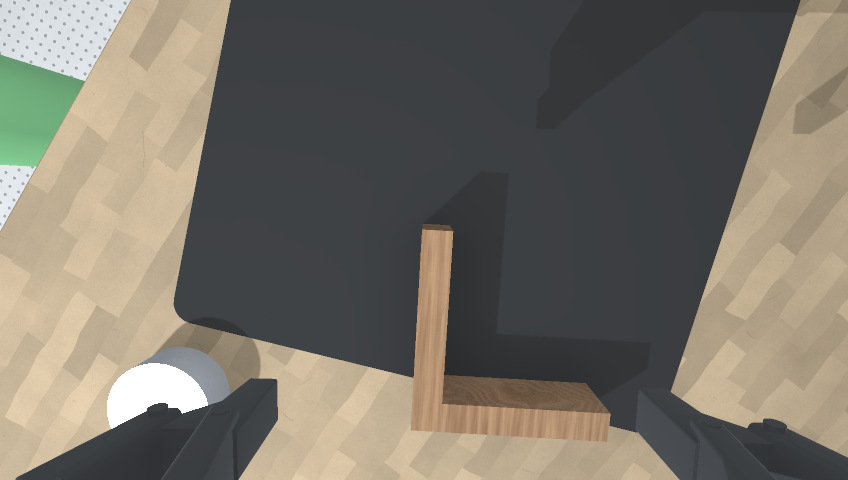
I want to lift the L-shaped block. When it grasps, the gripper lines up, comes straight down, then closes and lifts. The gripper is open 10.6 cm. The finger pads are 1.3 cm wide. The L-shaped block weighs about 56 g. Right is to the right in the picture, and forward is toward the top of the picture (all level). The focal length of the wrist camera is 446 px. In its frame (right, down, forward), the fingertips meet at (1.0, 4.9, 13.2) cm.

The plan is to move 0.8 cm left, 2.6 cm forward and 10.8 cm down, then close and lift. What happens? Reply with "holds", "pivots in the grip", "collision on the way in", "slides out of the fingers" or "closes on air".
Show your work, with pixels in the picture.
Open fingertips: (329, 257) and (529, 262)
Their height above the table: 1.0 cm
Way in: clear.
The fingers overlap it by 2.5 cm from their tips.
Width at the pads: 1.4 cm
Once gripped, the pads press on it head-on.
Weight: about 56 g
Center of mass: (470, 360), 5.6 cm horizontally from the middle of where it's gripped
The pads can hold that.
Answer: holds
